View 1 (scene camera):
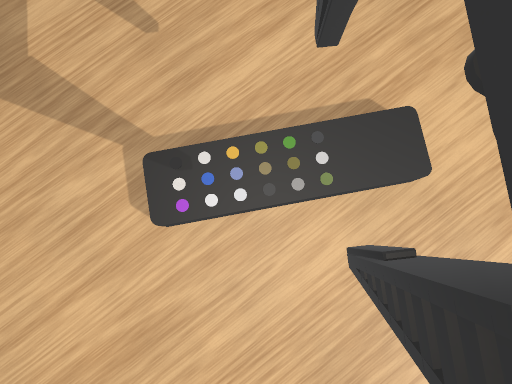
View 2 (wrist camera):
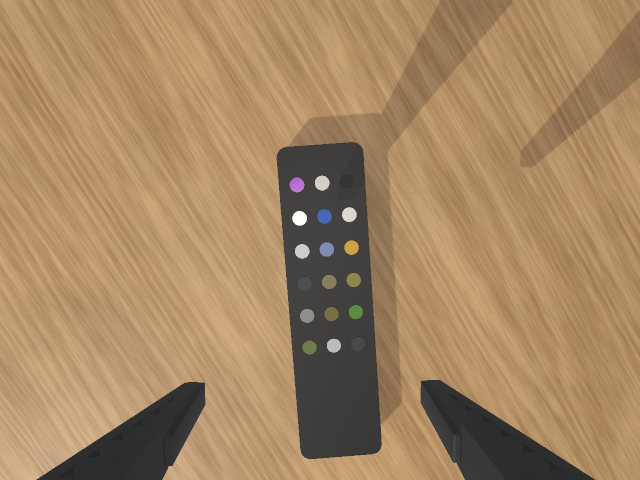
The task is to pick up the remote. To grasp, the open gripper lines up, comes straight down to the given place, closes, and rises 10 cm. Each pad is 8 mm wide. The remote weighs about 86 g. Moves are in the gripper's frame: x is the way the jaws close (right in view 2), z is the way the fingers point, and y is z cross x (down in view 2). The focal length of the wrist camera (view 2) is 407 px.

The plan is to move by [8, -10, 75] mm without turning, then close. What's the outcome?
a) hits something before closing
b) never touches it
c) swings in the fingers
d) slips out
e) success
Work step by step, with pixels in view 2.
Open fingertips: [259, 307] and [397, 306]
Their height above the table: 8 mm
Way in: clear.
The fingers overlap it by 9 mm from their tips.
Width at the pads: 41 mm
Once gripped, the pads press on it head-on.
Weight: about 86 g
Center of mass: [330, 301], 3 mm horizontally from the middle of where it's gripped
The pads can hold that.
Answer: e
